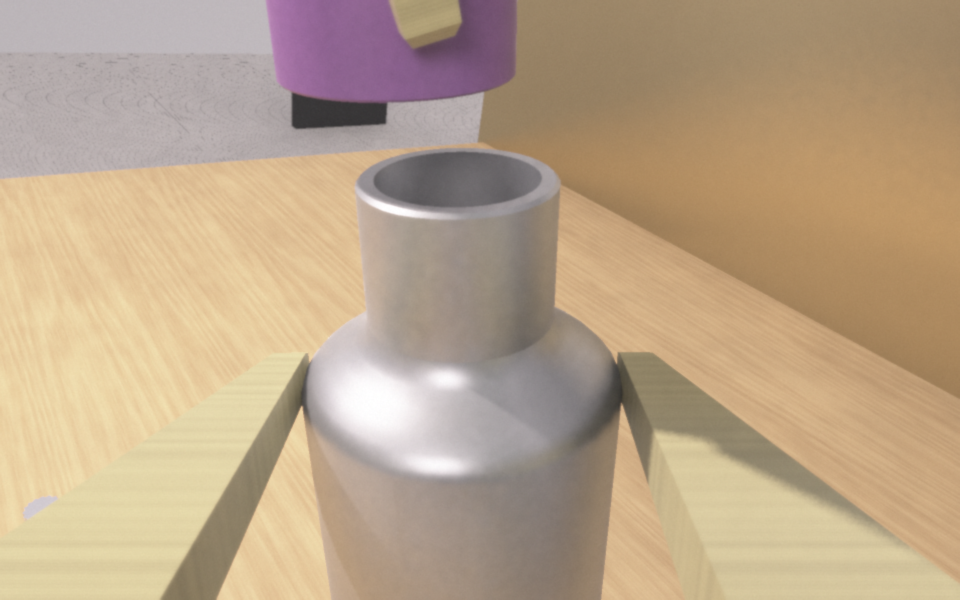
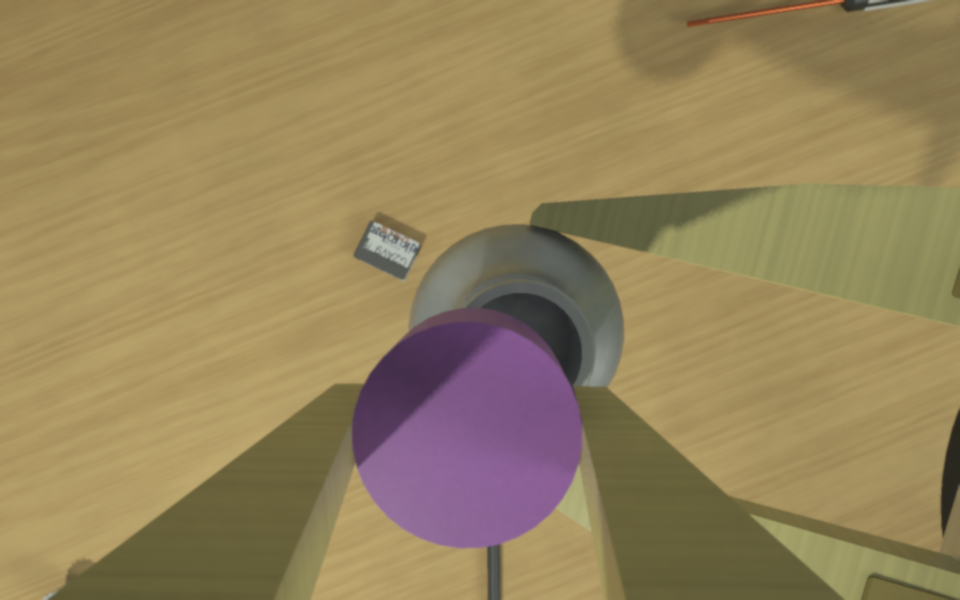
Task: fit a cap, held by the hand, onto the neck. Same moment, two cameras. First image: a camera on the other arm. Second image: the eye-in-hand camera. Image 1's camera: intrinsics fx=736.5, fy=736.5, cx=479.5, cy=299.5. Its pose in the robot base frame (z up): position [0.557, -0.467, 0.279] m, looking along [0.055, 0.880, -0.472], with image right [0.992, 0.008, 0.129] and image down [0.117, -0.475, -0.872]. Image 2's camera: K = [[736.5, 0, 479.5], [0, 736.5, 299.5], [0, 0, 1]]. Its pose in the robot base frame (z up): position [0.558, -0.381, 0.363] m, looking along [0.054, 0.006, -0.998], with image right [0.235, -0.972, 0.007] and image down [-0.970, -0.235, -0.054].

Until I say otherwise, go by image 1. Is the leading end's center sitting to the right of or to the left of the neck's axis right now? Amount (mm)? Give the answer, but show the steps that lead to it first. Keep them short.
Leading end at (397, 74), neck at (457, 176)
Gap along the axis ≈ 9.9 mm
Pushed straight on, it lands at (403, 161)
Its miss has a component of 54.1 px to the left
Scale that way ≈ 8.81 px/mm
Offset = 54.1 / 8.81 = 6.1 mm
=> left, 6.1 mm

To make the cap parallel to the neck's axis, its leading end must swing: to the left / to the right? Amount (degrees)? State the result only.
0°

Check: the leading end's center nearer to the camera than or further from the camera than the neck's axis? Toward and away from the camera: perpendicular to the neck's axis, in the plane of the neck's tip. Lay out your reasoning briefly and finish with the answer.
Leading end at (397, 74), neck at (457, 176)
Gap along the axis ≈ 9.9 mm
Pushed straight on, it lands at (403, 161)
Its miss has a component of 17.0 px further from the camera
Scale that way ≈ 2.81 px/mm
Offset = 17.0 / 2.81 = 6.0 mm
=> further
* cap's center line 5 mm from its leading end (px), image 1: (395, 27)
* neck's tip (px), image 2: (520, 354)
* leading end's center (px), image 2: (471, 402)
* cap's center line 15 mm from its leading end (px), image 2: (467, 429)
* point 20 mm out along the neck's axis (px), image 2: (525, 379)
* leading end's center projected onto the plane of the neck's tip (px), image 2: (474, 387)
